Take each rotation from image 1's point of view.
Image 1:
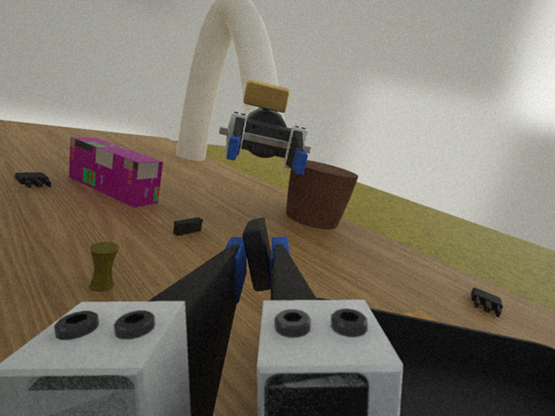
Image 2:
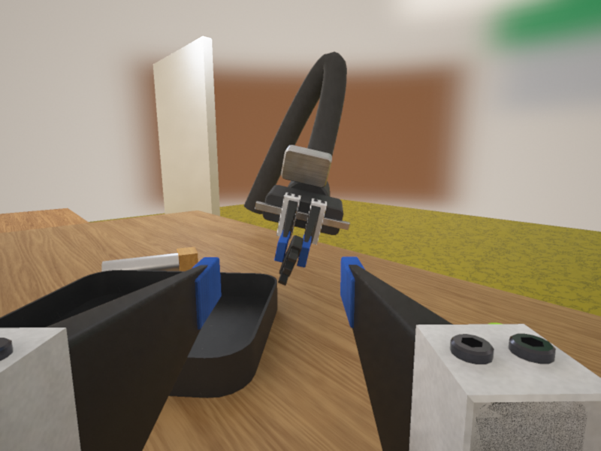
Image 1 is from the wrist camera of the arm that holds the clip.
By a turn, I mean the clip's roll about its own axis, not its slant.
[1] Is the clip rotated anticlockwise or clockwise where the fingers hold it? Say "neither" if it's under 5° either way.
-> anticlockwise
